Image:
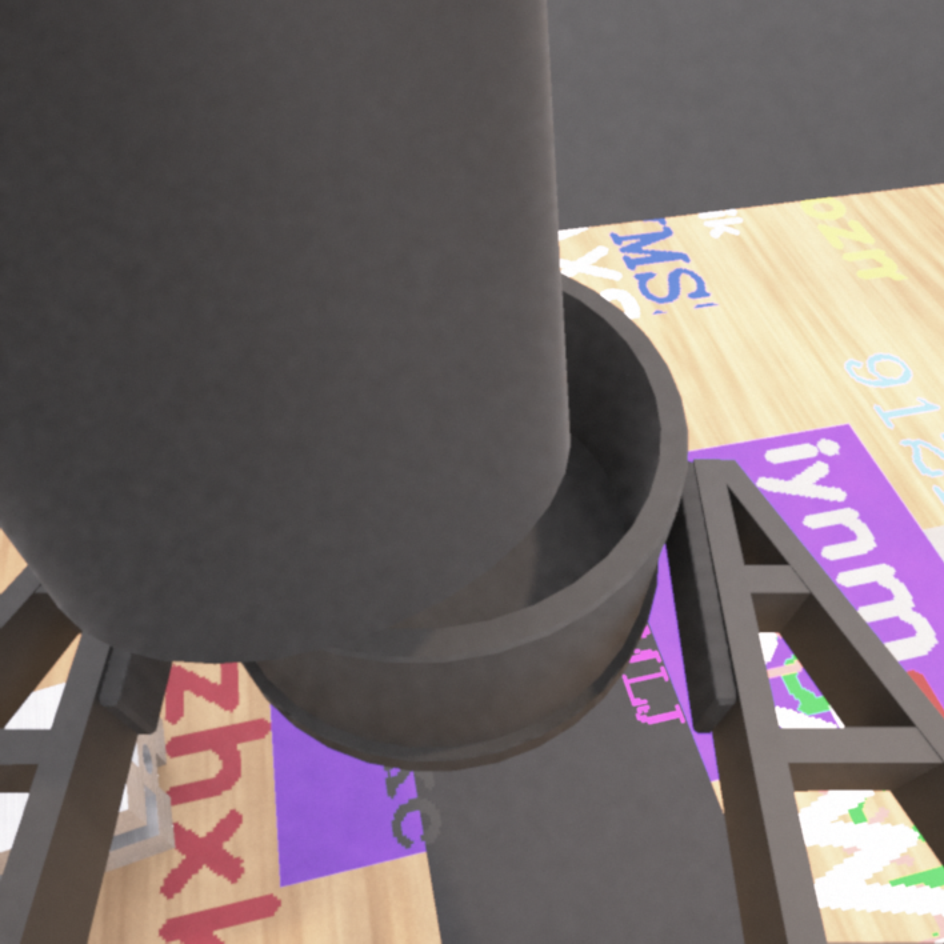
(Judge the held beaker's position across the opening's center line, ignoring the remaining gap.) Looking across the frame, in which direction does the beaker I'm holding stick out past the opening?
To the left.
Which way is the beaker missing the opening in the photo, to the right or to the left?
It's missing it to the left.
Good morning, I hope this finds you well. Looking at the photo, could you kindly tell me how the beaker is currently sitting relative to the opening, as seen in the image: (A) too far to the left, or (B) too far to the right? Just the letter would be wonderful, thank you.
A
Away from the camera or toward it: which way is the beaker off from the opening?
toward
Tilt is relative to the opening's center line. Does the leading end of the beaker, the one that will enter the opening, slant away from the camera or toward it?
toward
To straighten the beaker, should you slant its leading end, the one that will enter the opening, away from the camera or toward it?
away
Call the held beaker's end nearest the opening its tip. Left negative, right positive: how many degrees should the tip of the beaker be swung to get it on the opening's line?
-4°
